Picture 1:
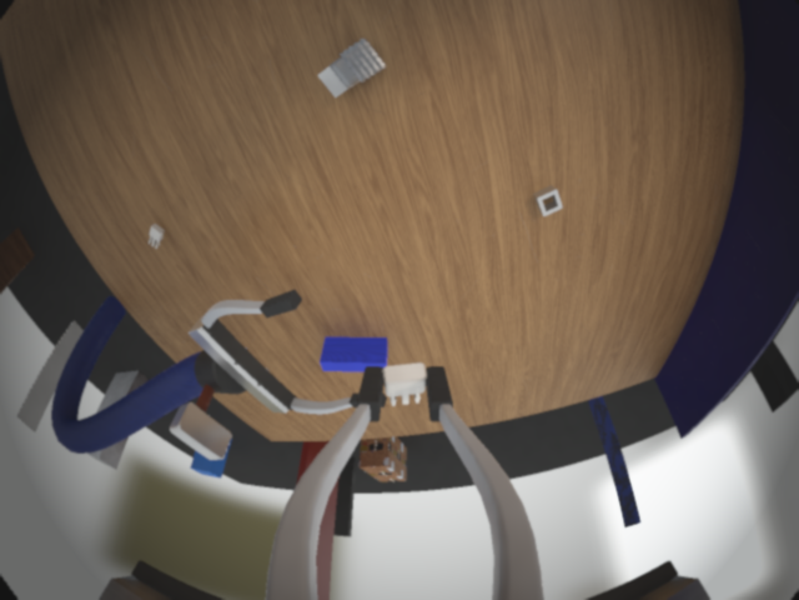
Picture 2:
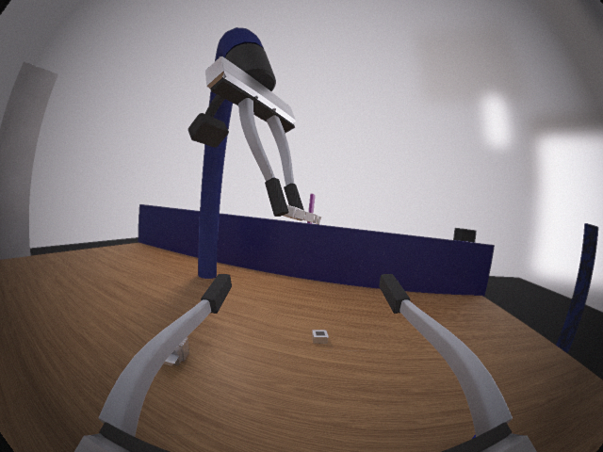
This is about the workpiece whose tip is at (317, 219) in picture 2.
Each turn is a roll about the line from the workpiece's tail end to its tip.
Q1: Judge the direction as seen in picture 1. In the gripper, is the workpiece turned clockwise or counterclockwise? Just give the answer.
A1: counterclockwise
